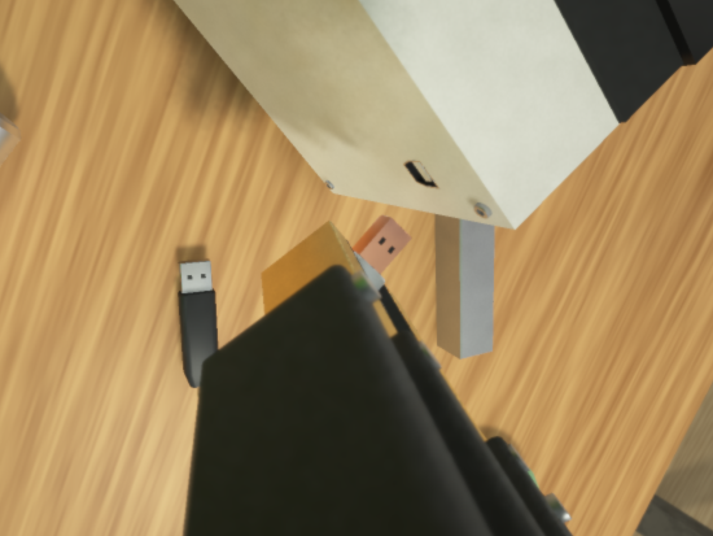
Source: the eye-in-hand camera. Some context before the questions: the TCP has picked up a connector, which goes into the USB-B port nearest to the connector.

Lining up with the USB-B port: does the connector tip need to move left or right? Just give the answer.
Left

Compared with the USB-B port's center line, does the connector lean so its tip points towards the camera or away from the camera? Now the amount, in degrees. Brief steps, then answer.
If it were straight, the connector would be seen about 73° from end-on
It's seen about 78° from end-on
Its rear end leans 78 - 73 = 5° away from the camera, so its tip points towards the camera
Final answer: Towards, 5 degrees
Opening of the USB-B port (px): (419, 174)
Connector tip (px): (394, 224)
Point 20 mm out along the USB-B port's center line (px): (363, 230)
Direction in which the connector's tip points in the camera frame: [0.65, -0.76, -0.05]
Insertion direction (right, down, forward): [0.71, -0.71, 0.02]
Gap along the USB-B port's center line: 13.5 mm
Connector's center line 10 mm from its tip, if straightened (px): (365, 253)
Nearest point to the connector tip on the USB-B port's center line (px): (381, 212)
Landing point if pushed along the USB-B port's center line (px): (432, 186)
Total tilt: 6 degrees
